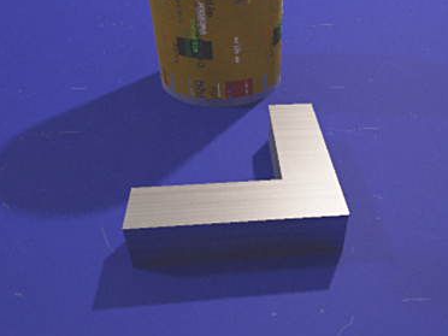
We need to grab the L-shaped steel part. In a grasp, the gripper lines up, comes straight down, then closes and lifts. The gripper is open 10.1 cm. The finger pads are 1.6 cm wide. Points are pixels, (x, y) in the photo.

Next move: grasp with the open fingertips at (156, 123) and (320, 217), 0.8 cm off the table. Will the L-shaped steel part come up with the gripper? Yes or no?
No
